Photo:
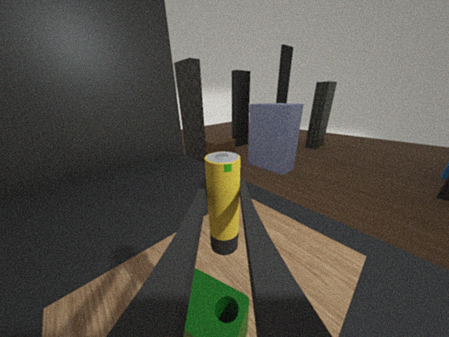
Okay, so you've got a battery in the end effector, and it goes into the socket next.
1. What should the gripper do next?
It's lined up and straight, so guide it straight in.
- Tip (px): (224, 243)
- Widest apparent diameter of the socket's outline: 27 px
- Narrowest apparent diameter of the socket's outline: 23 px
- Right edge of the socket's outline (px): (238, 307)
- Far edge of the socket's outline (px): (226, 295)
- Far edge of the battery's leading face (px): (224, 233)
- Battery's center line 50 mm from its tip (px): (223, 186)
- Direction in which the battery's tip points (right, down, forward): [0.02, 0.91, 0.41]
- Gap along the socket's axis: 85.9 mm
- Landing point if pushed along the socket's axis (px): (226, 308)
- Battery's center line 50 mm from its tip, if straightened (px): (222, 186)
